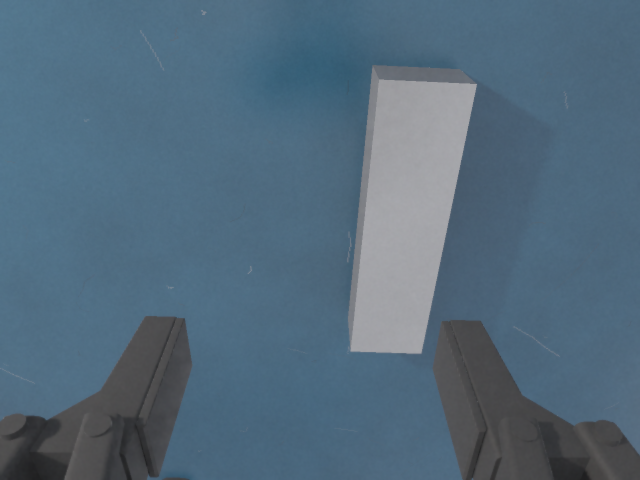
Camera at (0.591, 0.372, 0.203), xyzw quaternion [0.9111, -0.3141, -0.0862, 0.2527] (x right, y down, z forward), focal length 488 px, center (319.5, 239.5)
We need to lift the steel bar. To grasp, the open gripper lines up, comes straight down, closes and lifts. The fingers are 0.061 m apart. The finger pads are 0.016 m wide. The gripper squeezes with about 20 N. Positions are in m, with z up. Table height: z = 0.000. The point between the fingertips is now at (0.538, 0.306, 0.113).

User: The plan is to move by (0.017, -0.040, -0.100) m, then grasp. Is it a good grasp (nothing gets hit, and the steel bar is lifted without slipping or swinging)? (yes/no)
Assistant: yes

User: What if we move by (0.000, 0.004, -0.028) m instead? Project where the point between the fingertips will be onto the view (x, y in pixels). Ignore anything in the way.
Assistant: (306, 269)

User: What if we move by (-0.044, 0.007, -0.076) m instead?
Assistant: (218, 250)

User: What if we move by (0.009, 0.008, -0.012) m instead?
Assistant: (319, 277)

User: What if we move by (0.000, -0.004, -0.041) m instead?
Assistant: (321, 261)

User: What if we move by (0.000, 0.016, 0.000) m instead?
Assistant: (269, 301)

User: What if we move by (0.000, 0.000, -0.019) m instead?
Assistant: (313, 296)
